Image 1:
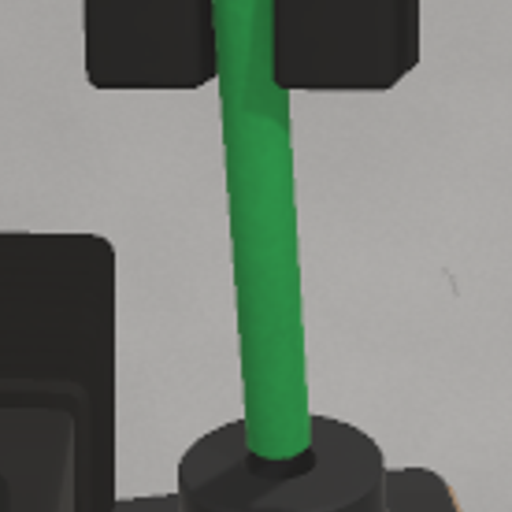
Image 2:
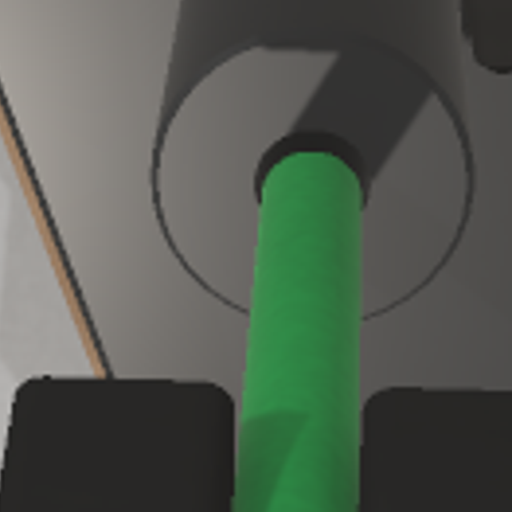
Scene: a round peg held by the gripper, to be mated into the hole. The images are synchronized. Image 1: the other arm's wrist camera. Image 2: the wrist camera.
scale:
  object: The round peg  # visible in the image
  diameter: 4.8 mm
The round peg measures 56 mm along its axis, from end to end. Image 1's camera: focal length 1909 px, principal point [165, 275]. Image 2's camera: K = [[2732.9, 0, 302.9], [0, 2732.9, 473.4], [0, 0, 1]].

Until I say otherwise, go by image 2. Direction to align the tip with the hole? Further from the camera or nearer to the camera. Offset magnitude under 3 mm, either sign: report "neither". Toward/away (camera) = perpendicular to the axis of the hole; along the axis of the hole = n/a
neither

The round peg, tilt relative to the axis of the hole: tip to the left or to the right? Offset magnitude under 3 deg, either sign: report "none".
none
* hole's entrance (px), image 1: [280, 460]
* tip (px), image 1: [279, 449]
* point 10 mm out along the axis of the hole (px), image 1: [271, 342]
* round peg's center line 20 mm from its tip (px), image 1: [261, 203]
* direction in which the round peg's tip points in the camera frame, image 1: [0.09, 0.90, 0.42]
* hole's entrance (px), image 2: [312, 184]
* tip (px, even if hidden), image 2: [311, 193]
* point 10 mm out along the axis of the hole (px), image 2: [308, 270]
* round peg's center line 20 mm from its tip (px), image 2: [302, 377]
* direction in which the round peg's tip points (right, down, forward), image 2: [0.02, -0.47, 0.88]
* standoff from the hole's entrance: 1.0 mm
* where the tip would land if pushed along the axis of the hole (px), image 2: [312, 184]
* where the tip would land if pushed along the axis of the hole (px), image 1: [280, 460]
